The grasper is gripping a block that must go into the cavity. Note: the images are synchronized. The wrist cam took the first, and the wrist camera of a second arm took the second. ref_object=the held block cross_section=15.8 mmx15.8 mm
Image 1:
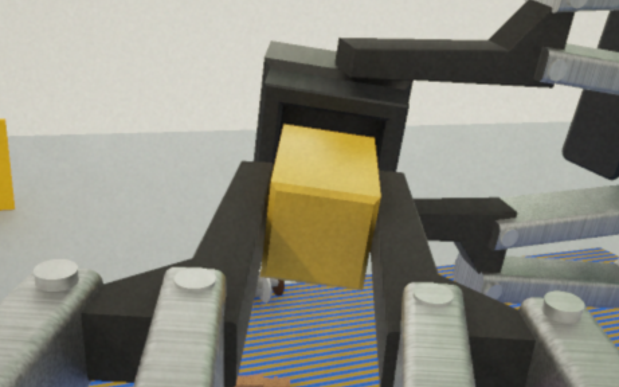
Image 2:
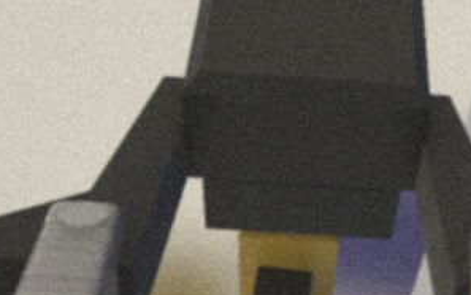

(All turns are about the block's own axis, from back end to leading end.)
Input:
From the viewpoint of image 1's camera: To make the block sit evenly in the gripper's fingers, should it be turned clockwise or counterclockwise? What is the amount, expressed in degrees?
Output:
4.4° counterclockwise
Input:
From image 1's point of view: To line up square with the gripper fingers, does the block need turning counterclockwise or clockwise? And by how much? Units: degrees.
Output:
4.4° counterclockwise
